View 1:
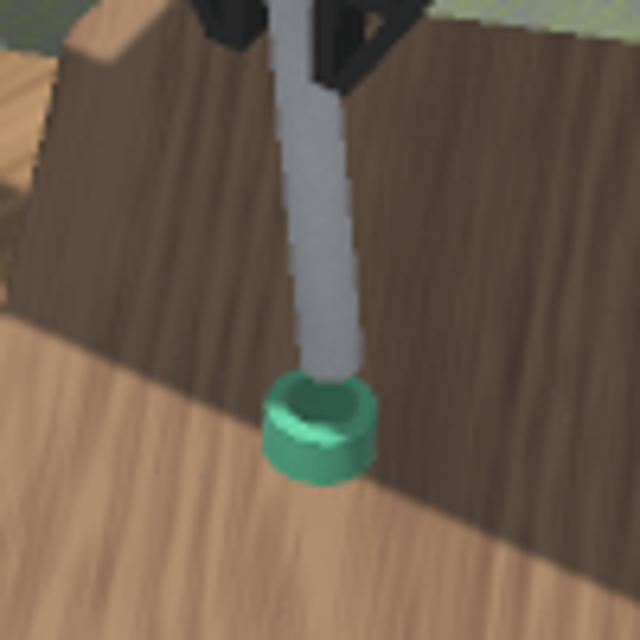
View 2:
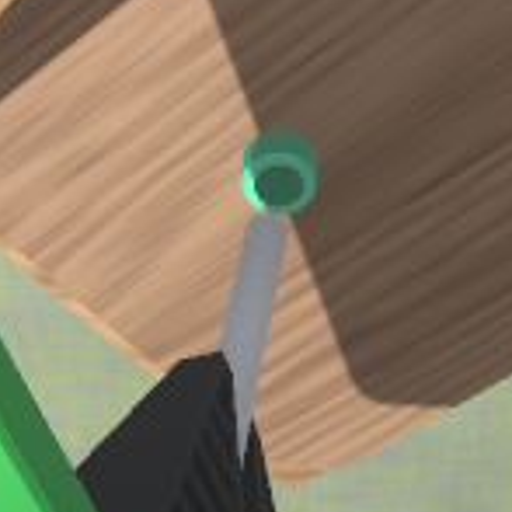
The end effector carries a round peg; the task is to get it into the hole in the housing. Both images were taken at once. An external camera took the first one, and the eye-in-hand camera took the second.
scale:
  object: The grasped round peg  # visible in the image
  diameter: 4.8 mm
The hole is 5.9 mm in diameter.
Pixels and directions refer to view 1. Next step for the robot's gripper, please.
Swing the round peg's back end 8 degrees right, pivoting on its leading end. Shift the round peg 2.2 mm away from the camera. Then guide it straight in.
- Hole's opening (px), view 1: [322, 401]
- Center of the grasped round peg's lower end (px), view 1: [331, 361]
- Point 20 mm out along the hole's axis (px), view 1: [340, 206]
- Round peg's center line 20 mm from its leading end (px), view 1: [314, 165]
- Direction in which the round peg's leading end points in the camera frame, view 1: [0.14, 0.81, 0.57]
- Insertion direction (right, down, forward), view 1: [0.00, 0.82, 0.57]
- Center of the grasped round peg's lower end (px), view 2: [267, 231]
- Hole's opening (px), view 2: [279, 186]
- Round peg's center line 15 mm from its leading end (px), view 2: [250, 307]
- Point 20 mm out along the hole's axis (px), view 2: [278, 296]
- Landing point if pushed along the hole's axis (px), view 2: [268, 198]
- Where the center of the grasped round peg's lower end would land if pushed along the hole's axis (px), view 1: [326, 420]
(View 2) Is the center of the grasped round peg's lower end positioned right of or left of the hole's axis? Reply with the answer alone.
Left
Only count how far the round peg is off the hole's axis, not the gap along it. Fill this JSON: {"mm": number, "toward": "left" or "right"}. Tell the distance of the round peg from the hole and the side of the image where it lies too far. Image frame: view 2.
{"mm": 1.3, "toward": "left"}
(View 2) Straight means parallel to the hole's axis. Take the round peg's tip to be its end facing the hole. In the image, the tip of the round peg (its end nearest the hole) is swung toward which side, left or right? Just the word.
right
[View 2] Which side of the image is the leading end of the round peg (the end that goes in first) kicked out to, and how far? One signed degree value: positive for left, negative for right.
-6°
